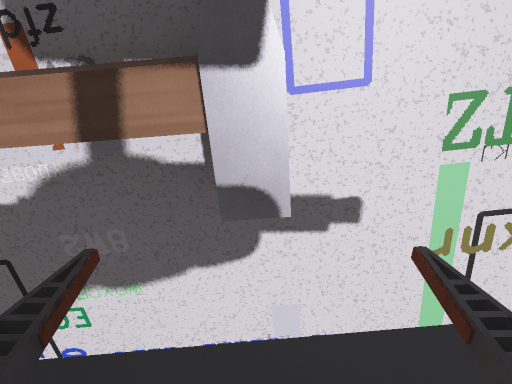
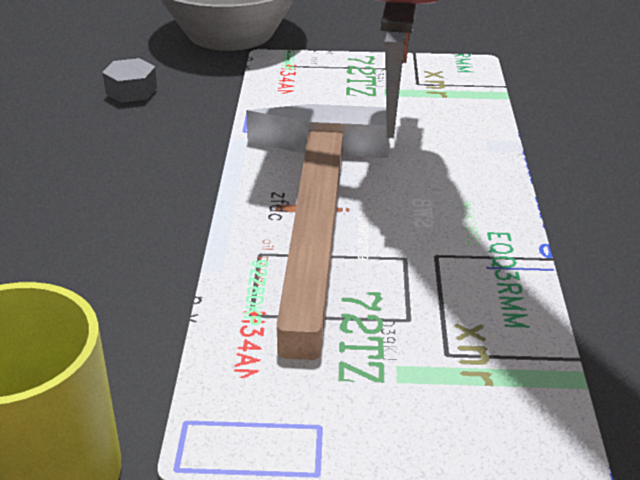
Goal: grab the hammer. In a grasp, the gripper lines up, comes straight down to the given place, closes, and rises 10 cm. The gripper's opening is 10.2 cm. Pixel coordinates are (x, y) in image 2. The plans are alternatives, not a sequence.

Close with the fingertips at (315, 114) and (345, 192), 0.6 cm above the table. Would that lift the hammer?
Yes.

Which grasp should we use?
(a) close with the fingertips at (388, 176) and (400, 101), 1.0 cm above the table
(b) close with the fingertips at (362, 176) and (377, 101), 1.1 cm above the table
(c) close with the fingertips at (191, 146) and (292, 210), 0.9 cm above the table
(b)

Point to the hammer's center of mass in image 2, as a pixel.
(330, 140)
